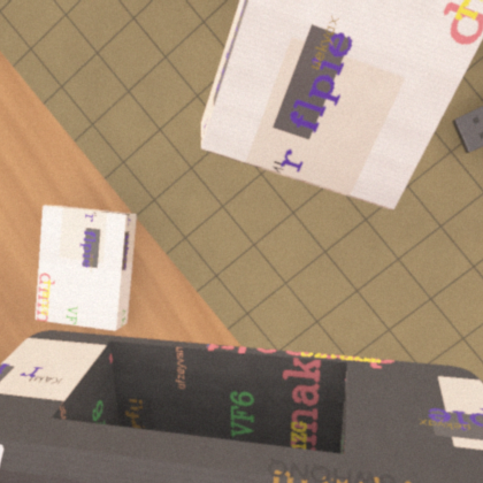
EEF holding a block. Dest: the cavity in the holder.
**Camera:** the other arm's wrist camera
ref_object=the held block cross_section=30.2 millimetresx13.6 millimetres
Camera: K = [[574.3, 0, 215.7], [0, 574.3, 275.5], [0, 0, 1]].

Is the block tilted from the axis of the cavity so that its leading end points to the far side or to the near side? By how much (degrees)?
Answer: Far side, 4°

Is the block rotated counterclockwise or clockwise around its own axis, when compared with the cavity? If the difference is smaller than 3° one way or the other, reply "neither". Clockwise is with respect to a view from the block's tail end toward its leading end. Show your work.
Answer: Across its leading end, its midline runs from (200, 136) to (380, 194)
Matched to the cavity, that would run from (203, 130) to (384, 202)
So it's rolled about 14° counterclockwise
Final answer: Counterclockwise

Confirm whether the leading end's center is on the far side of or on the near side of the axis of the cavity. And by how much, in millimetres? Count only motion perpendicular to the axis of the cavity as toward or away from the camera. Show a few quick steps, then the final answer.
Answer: Leading end at (293, 166), cavity at (208, 388)
Gap along the axis ≈ 23.9 mm
Pushed straight in, it lands at (289, 303)
Its miss has a component of 83.9 px to the far side
Scale that way ≈ 3.32 px/mm
Offset = 83.9 / 3.32 = 25.3 mm
Final answer: Far side, 25.3 mm

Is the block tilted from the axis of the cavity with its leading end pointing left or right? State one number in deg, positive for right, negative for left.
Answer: -20

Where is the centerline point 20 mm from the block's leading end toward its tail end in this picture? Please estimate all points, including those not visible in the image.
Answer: (347, 34)

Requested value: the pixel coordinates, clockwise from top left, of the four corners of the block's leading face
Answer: (200, 124), (370, 179), (393, 211), (200, 150)

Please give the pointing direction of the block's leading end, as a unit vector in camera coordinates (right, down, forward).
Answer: [-0.31, 0.83, 0.46]

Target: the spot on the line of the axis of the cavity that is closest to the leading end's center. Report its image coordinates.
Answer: (201, 217)
